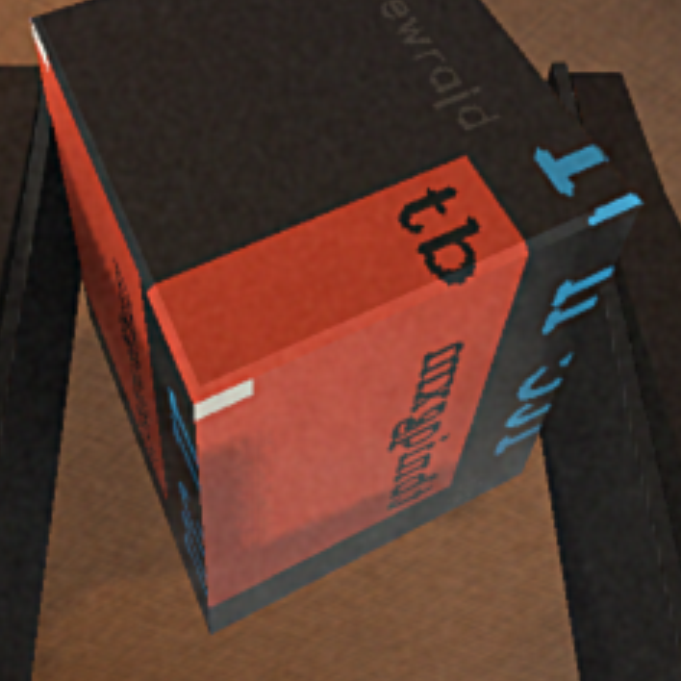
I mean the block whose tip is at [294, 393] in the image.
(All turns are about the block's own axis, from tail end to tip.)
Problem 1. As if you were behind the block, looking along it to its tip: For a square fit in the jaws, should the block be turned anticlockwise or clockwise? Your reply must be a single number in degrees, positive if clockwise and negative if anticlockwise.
25
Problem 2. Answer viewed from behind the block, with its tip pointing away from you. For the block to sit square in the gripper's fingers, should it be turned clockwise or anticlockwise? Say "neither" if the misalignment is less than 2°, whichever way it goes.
clockwise
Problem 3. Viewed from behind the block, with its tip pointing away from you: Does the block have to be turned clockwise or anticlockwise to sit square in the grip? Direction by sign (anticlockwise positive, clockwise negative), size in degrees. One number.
-25
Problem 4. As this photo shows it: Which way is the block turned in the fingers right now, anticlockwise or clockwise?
anticlockwise
